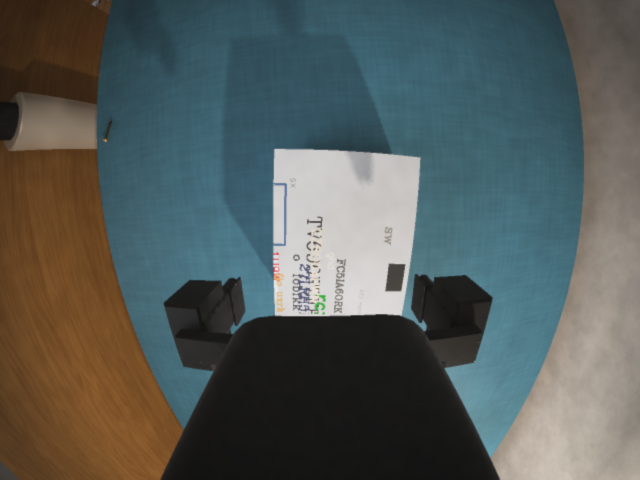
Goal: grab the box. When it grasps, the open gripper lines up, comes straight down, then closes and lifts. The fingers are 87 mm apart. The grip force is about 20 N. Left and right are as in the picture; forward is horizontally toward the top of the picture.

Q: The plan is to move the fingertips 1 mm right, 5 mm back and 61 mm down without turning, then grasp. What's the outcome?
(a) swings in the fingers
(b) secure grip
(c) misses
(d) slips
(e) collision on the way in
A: e

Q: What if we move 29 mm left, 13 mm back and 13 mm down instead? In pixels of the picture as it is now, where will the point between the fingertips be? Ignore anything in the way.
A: [276, 304]

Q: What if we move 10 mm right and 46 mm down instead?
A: [342, 263]

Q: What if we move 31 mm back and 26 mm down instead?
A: [327, 320]

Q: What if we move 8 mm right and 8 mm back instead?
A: [344, 309]
